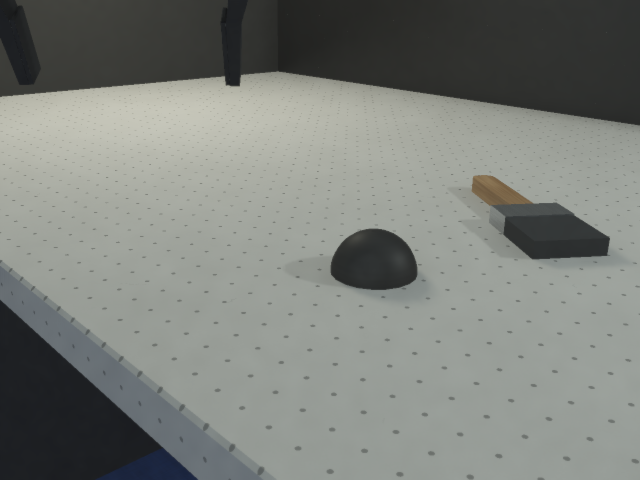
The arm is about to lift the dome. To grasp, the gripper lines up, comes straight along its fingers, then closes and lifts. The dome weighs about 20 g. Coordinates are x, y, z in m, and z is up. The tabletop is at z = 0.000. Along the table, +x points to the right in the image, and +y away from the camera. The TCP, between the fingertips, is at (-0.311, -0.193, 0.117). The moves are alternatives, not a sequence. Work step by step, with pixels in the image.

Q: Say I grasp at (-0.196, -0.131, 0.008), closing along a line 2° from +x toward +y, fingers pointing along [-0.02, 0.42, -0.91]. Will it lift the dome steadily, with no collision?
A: Open fingertips: (303, 258) and (444, 257)
Their height above the table: 0.008 m
Way in: clear.
The fingers overlap it by 0.018 m from their tips.
Width at the pads: 0.047 m
Once gripped, the pads press on it about 15° from head-on.
Weight: about 20 g
Center of mass: (374, 256)
The pads can hold that.
Answer: Yes

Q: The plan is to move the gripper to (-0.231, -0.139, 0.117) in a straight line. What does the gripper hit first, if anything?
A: Path of the gripper's tip: (132, 77) to (316, 66)
Height above the table: 0.117 m to 0.117 m
Nothing is in the way.
Answer: Nothing
